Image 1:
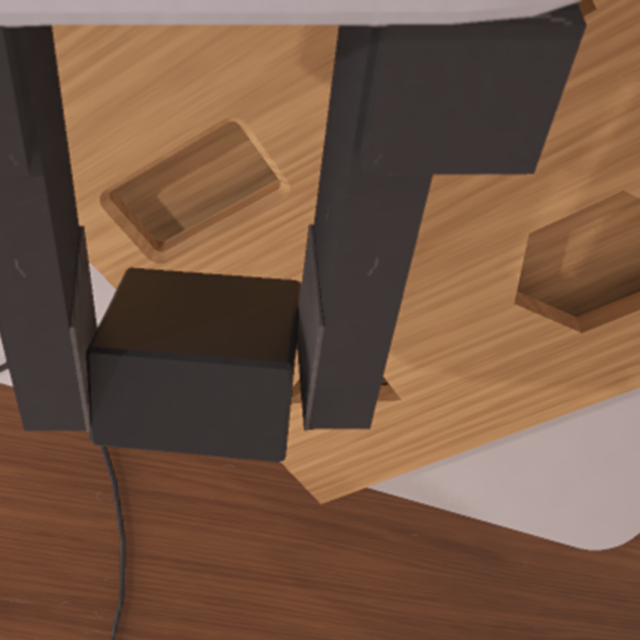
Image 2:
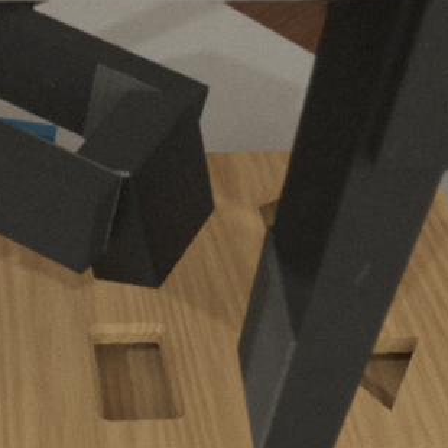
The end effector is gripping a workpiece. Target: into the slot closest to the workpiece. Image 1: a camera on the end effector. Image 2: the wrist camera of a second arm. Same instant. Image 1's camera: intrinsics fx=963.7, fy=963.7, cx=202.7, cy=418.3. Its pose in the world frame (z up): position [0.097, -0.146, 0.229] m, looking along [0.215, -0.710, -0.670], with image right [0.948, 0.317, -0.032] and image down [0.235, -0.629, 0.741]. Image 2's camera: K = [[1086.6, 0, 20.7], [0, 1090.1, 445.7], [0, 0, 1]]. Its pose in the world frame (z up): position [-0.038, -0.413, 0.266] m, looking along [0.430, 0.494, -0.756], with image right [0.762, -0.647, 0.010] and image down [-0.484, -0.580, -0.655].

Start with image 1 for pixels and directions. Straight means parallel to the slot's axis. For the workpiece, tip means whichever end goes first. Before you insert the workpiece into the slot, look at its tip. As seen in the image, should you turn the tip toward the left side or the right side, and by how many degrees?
The left side, 6 degrees

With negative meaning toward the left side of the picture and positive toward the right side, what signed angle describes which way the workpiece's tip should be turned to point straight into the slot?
-6°

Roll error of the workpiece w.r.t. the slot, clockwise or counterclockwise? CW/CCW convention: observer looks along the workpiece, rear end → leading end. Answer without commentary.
Clockwise

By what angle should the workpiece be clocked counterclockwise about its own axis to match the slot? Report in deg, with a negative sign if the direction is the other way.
35

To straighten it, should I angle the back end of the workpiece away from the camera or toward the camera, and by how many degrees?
Away from the camera, 16 degrees

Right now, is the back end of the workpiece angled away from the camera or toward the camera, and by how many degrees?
Toward the camera, 16 degrees

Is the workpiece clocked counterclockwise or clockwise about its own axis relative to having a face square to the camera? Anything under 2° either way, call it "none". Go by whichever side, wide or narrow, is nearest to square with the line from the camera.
Counterclockwise

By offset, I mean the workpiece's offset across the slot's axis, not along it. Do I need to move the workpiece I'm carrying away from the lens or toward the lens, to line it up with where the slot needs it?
I need to move it away from the lens.

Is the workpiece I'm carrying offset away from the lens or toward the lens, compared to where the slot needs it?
It's offset toward the lens.
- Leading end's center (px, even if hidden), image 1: (211, 317)
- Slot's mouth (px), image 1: (194, 195)
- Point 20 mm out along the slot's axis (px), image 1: (190, 251)
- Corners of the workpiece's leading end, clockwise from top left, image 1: (129, 269), (298, 282), (291, 364), (130, 351)
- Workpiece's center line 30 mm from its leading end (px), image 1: (190, 395)
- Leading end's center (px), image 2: (155, 244)
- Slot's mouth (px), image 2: (134, 369)
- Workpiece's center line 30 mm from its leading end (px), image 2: (132, 144)
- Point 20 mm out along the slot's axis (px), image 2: (140, 317)
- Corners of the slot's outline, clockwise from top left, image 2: (92, 328), (161, 326), (178, 413), (105, 416)
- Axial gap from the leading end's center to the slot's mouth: 41.1 mm
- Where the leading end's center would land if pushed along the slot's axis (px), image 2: (140, 358)
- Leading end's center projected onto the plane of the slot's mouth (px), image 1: (216, 194)

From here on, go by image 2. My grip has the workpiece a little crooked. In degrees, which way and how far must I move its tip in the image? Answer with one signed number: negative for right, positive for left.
17°

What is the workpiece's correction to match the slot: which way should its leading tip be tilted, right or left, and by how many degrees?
Left, 17 degrees
